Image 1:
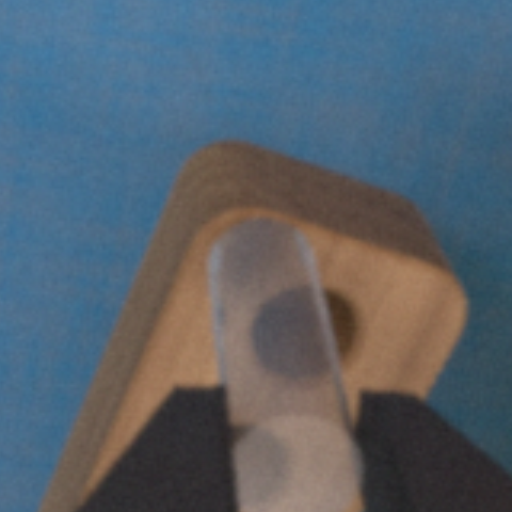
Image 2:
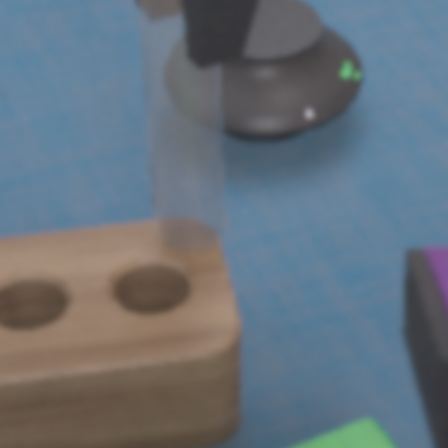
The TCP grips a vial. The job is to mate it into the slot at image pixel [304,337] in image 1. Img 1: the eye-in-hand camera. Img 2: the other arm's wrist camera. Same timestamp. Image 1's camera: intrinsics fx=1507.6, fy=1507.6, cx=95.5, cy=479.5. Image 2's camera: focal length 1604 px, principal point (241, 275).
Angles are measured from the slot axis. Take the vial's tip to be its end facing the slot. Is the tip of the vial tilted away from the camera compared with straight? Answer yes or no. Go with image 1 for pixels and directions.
yes
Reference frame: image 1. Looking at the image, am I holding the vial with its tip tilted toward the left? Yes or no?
No
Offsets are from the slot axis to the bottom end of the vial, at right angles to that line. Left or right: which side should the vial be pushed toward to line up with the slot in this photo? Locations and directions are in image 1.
right
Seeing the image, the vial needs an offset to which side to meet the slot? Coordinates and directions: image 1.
The right
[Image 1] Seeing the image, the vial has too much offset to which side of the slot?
The left
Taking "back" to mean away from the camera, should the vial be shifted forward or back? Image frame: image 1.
back
